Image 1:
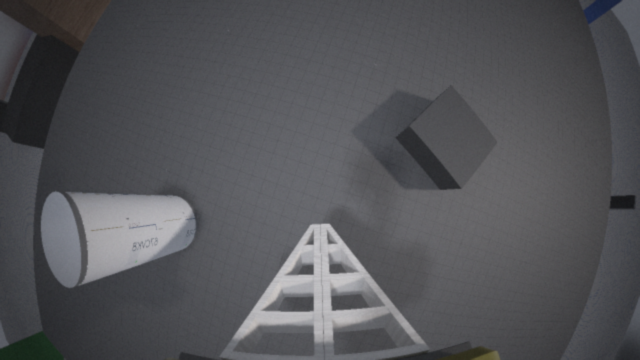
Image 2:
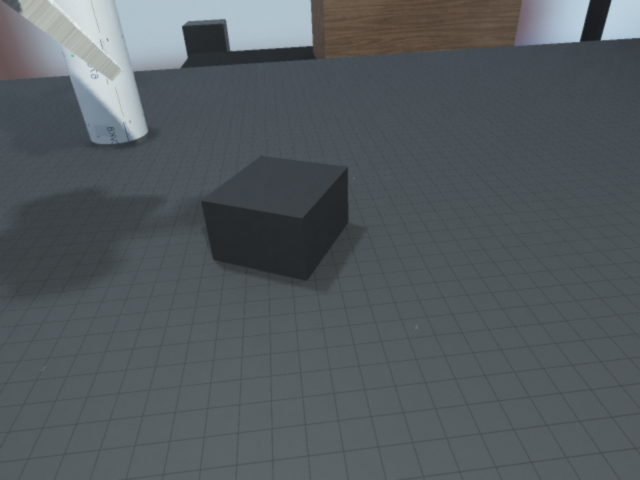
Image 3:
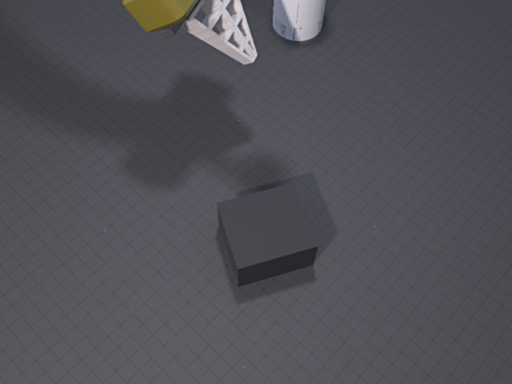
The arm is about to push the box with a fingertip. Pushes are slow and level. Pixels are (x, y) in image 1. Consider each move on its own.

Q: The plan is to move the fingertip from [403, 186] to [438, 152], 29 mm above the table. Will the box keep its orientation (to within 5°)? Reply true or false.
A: true

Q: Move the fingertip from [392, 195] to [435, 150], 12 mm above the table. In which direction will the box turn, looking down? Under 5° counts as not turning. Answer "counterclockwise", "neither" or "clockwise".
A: neither

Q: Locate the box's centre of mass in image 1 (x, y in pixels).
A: [447, 139]

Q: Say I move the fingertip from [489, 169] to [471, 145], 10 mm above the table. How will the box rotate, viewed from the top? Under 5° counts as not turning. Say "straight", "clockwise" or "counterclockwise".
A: counterclockwise

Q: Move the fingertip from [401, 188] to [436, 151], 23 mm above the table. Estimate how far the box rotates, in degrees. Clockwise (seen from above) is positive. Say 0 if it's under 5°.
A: 0
